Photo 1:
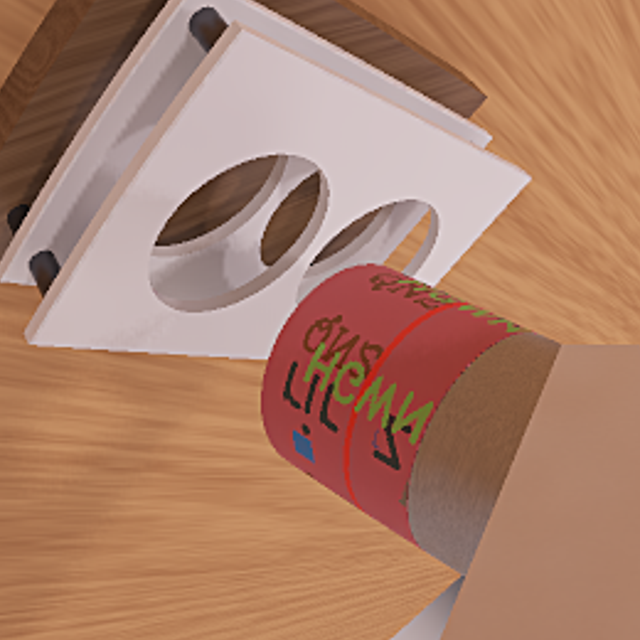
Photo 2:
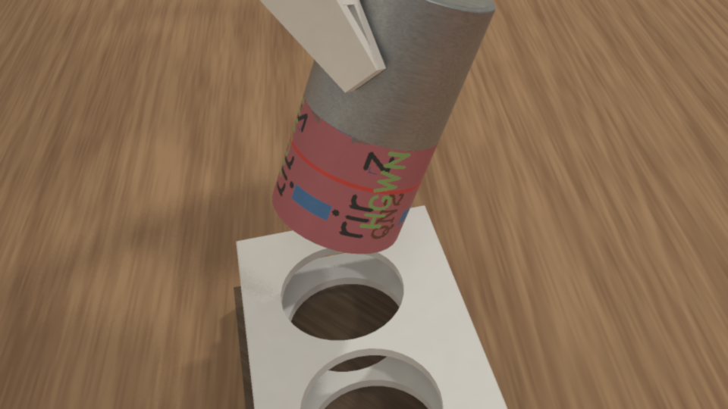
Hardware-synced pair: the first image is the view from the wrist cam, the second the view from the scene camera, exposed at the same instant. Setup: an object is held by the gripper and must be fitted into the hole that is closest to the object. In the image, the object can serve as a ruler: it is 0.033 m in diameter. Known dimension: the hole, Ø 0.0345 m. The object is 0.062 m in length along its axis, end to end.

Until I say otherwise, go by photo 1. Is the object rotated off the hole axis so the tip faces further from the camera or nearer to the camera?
further
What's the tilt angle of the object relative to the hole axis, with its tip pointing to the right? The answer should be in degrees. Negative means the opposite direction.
-18
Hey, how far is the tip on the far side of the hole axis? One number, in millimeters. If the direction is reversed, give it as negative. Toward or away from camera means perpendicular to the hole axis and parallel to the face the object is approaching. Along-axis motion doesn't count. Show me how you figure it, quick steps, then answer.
Photo 1: tip at (344, 367), hole at (241, 237)
Photo 2: tip at (335, 213), hole at (342, 290)
Let g be the gap along the axis, d the offset away from photo 1's camera, and s the offset to the right in photo 1
s ≈ 1.1 mm
In photo 1 it looks 24.8 mm out along the axis: 0.82 g + 0.58 d = 24.8
In photo 2 it looks 19.0 mm out along the axis: 0.65 g - 0.7 d - 0.28 s = 19.0
Solving: g = 30.0 mm, d = 0.3 mm
Final answer: 0.3
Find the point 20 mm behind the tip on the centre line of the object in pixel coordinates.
(443, 421)
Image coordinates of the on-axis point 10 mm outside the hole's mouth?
(271, 279)
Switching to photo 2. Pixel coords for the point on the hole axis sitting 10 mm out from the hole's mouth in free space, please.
(339, 266)
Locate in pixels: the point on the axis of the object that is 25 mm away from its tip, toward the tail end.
(367, 127)
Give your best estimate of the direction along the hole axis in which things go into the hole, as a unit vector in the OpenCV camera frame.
[0.06, 0.73, 0.68]
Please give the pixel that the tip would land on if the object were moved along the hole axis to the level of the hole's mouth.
(345, 291)
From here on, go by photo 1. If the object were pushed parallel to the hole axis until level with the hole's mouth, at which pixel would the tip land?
(247, 234)
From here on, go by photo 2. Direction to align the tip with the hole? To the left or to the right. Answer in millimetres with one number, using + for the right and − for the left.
-0.9
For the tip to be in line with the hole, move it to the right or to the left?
left
